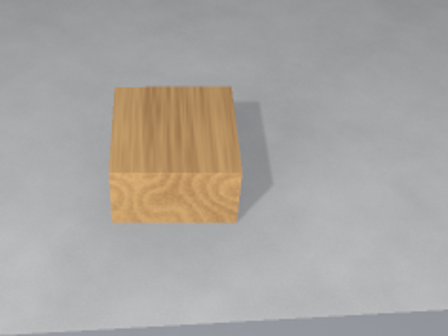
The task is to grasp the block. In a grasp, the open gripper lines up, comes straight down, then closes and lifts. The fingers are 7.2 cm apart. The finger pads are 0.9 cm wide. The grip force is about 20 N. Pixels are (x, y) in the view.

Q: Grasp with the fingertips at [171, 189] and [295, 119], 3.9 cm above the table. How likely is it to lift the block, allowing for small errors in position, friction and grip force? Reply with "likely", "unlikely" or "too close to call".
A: unlikely
